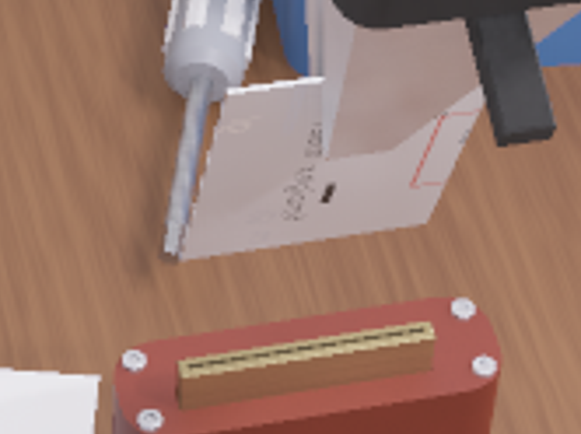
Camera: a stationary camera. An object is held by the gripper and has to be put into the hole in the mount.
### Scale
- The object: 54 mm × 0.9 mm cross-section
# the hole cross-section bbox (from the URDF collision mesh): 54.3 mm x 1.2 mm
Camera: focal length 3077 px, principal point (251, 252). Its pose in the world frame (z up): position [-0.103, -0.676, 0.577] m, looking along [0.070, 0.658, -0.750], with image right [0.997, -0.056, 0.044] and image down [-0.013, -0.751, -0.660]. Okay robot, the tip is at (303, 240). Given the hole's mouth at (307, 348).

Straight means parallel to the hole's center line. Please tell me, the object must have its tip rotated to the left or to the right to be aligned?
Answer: To the right.
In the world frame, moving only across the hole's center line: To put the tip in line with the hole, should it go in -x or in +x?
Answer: +x
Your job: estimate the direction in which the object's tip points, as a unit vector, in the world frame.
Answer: [-0.06, 0.34, -0.94]
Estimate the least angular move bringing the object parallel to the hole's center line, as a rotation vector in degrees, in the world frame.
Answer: [-20, -4, 0]
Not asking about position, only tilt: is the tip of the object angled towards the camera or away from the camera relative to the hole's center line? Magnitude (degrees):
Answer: away, 19°
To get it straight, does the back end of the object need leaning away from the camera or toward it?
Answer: Away from the camera
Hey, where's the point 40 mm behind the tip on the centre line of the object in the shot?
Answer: (331, 167)
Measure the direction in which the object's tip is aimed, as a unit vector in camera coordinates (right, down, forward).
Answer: [-0.12, 0.36, 0.92]
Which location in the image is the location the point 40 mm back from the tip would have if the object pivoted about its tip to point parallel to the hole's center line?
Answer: (315, 109)
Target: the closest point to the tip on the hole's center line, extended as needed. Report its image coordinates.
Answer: (317, 238)
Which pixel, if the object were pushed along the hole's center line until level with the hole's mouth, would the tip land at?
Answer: (294, 350)
